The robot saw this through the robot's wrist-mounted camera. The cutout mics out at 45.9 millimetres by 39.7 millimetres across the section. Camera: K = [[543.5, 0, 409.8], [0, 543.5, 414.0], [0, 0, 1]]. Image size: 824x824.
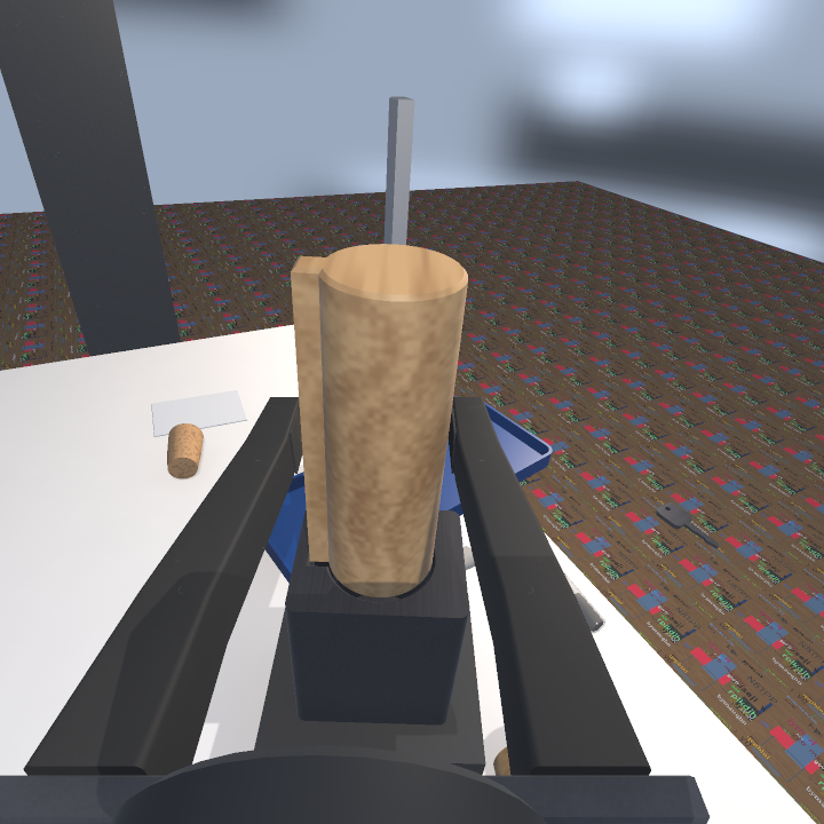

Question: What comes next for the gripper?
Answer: It's lined up and straight, so push it straight in.
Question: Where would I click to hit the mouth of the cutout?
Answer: (380, 555)
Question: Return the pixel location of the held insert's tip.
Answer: (380, 555)
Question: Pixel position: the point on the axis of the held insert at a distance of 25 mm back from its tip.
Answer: (382, 507)
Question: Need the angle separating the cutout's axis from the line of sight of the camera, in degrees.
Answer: 40 degrees
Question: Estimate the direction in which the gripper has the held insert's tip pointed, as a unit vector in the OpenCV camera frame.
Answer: [-0.06, 0.82, 0.57]
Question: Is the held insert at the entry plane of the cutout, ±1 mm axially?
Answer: yes
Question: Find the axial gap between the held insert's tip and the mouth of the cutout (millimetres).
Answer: 0.2 mm
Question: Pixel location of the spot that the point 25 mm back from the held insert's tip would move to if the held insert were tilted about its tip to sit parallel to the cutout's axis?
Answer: (383, 507)
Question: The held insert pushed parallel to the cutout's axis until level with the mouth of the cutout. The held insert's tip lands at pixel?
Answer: (380, 555)
